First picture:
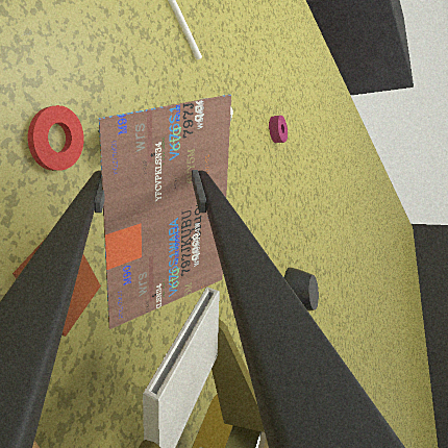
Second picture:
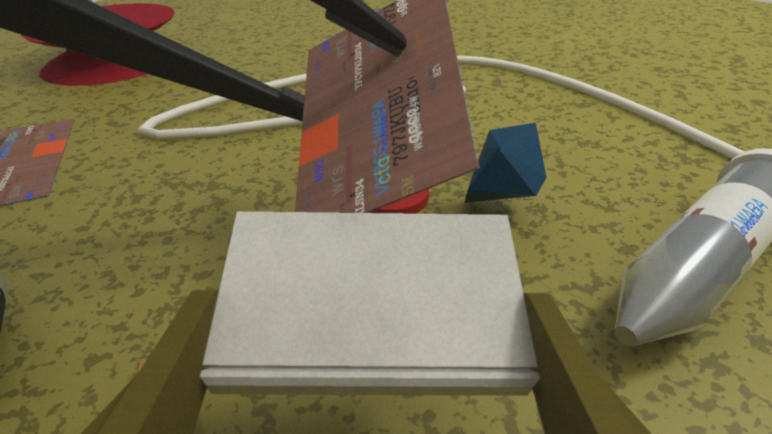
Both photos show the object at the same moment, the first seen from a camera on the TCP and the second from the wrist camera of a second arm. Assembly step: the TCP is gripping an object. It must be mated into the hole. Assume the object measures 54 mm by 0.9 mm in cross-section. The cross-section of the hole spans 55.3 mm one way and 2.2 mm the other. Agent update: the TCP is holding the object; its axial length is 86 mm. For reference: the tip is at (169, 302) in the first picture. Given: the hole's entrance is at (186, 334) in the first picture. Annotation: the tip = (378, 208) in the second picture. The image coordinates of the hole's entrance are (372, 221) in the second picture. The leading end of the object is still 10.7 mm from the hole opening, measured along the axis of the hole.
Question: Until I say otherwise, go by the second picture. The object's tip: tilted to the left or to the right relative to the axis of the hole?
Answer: Right
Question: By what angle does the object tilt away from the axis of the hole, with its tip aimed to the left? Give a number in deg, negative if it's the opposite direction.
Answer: -2
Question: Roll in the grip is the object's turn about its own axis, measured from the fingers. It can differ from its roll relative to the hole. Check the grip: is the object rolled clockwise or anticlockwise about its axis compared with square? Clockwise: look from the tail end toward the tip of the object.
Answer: Anticlockwise
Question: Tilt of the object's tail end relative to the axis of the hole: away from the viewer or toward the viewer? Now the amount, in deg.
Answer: Toward, 1 degree
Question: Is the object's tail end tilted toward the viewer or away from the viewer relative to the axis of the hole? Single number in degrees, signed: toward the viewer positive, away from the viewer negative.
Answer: +1
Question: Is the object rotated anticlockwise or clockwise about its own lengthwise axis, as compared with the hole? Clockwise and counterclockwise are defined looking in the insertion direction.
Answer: Clockwise
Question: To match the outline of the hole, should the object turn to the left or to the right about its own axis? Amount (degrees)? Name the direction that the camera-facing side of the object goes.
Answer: Right, 32 degrees
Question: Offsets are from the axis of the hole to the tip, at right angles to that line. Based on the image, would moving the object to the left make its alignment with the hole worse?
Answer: No
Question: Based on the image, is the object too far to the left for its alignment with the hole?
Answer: No
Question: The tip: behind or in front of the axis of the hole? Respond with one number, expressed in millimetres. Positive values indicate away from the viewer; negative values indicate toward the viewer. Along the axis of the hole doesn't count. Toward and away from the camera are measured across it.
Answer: +8.4
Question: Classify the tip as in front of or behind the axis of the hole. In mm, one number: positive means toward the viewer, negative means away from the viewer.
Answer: -8.4
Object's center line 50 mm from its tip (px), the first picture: (170, 195)
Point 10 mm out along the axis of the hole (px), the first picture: (186, 313)
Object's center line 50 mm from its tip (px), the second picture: (373, 81)
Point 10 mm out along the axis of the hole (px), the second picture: (373, 187)
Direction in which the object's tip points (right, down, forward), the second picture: [0.04, 0.79, -0.61]
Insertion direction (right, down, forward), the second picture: [0.00, 0.78, -0.63]
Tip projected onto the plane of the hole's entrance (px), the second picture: (378, 242)
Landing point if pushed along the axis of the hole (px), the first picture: (169, 323)
